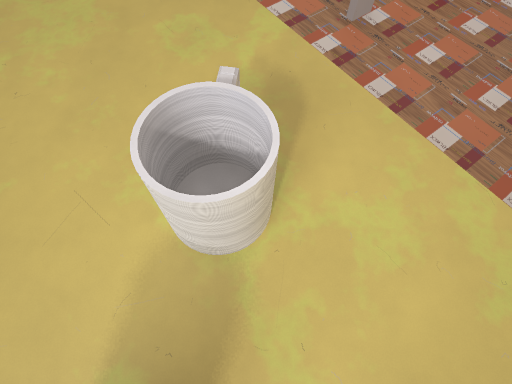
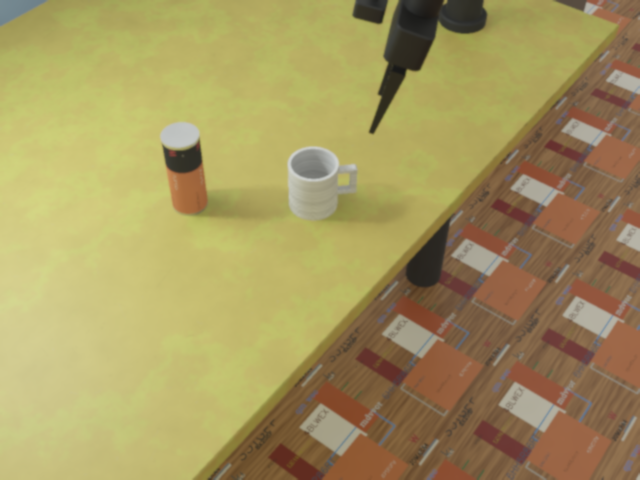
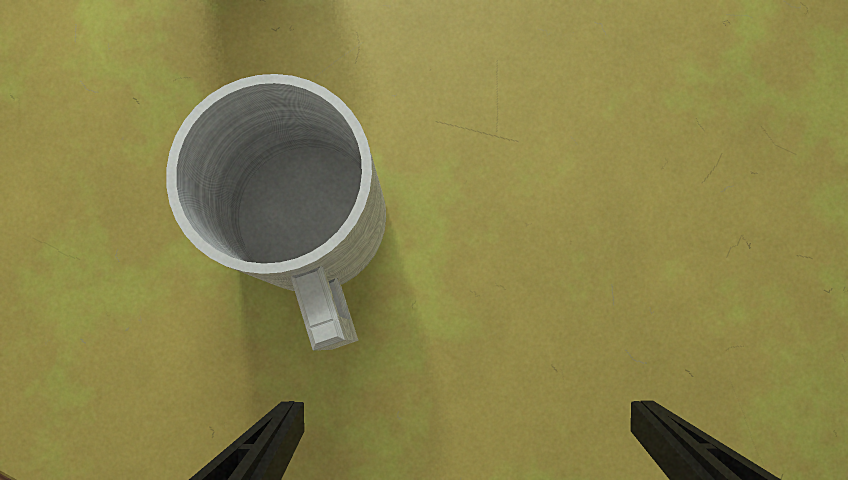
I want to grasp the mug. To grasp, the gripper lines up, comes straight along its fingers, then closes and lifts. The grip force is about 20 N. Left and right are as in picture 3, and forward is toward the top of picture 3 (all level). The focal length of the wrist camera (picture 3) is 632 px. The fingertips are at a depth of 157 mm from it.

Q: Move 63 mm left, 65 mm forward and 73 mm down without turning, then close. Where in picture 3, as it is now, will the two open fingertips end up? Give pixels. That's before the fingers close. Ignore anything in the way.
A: (180, 218) and (393, 217)

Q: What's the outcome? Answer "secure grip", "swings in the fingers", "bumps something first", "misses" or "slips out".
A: secure grip
